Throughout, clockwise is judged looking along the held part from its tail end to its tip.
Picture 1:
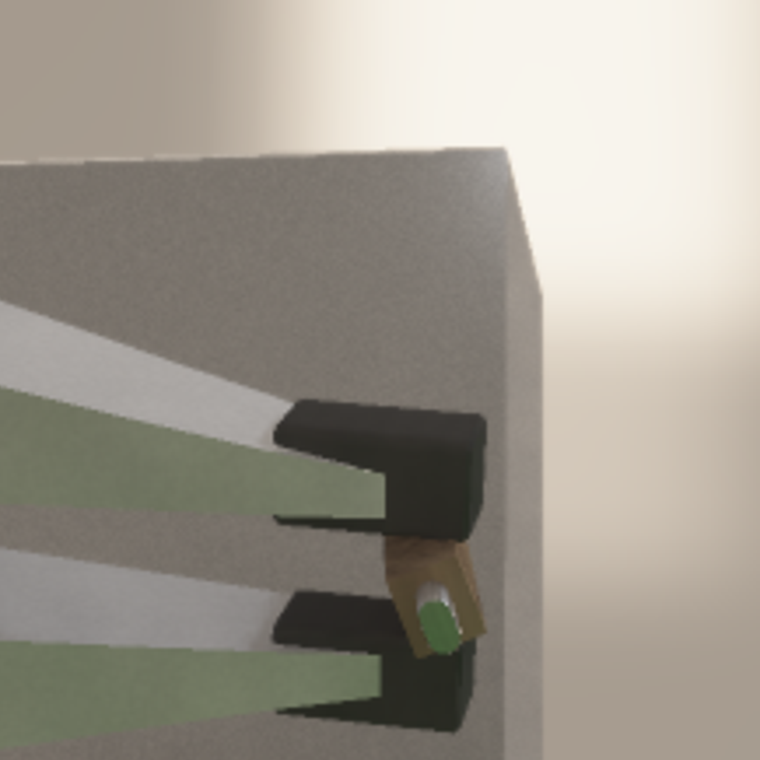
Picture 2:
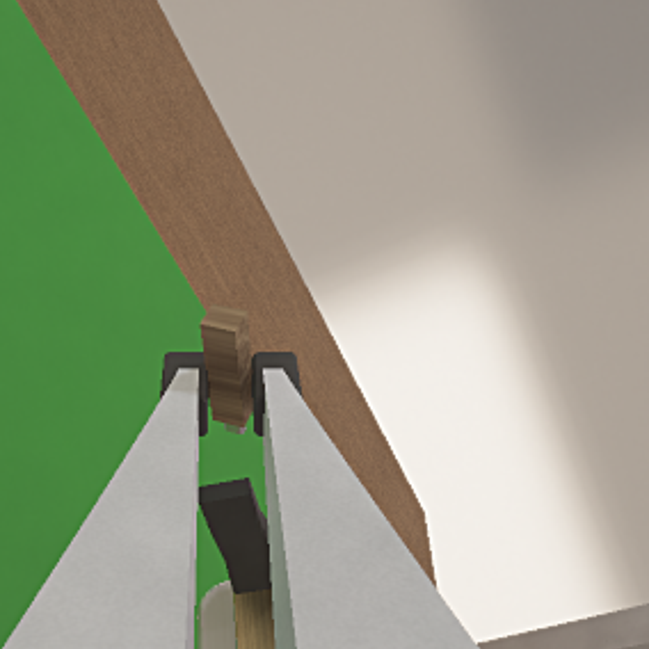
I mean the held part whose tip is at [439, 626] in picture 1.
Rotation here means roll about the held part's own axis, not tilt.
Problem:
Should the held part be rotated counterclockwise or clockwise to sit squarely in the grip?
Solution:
Counterclockwise
